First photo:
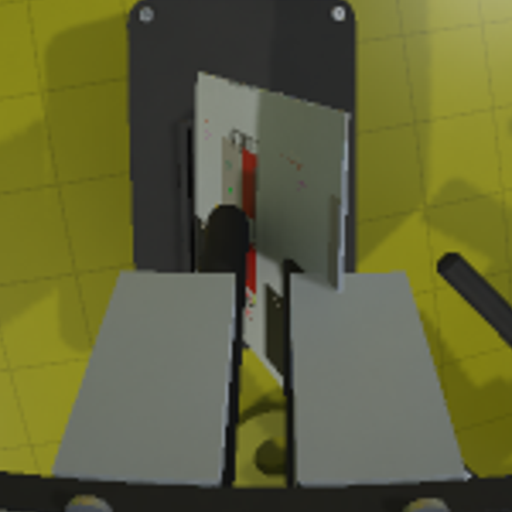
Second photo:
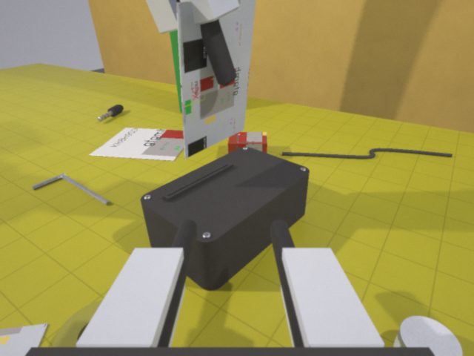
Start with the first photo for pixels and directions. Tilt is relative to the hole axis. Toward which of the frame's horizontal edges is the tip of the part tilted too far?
Toward the top edge

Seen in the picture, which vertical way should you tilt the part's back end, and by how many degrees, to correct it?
Up, 3°

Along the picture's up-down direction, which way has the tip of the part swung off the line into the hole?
Upward

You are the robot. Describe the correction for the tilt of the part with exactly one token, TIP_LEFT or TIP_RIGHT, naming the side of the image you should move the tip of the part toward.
TIP_RIGHT

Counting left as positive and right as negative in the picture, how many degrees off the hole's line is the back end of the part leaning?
-10°

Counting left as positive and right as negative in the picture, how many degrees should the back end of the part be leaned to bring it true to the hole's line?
10°

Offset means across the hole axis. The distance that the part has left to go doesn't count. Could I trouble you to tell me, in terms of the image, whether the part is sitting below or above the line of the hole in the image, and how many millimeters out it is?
Above, 16.1 mm
